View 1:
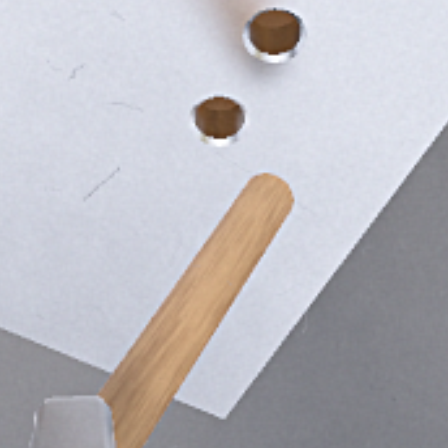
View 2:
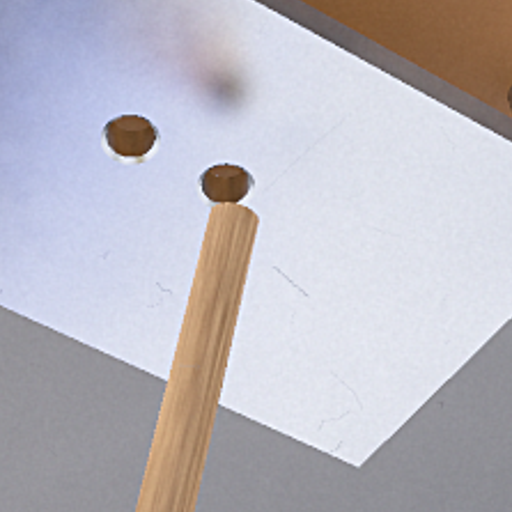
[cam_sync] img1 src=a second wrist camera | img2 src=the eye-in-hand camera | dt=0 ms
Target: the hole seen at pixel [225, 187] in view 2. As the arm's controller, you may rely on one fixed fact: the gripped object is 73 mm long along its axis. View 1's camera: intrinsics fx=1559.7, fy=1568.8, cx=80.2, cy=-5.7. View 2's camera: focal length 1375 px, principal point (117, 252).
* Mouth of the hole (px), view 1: (219, 121)
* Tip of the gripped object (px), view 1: (269, 196)
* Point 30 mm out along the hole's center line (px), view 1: (216, 278)
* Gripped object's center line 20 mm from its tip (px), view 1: (215, 277)
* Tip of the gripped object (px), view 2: (234, 217)
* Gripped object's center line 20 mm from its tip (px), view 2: (201, 356)
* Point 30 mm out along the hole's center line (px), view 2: (228, 337)
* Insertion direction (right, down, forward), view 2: [0.05, -0.62, 0.78]
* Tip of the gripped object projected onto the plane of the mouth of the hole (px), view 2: (232, 150)
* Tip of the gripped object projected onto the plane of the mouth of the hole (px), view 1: (266, 124)

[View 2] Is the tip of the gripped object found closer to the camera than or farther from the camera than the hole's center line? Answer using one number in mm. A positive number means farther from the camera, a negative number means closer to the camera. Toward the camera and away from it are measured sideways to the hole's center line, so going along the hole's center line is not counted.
-6.0

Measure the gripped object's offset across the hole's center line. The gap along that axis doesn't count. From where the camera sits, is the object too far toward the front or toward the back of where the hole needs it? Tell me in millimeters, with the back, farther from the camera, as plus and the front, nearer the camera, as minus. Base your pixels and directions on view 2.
-6.0 mm

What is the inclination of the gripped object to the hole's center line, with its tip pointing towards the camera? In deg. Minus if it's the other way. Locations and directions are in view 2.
17

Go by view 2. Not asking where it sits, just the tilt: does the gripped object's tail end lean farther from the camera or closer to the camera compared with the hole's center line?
Farther

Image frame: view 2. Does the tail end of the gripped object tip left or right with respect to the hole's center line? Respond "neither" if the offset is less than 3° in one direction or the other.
Left
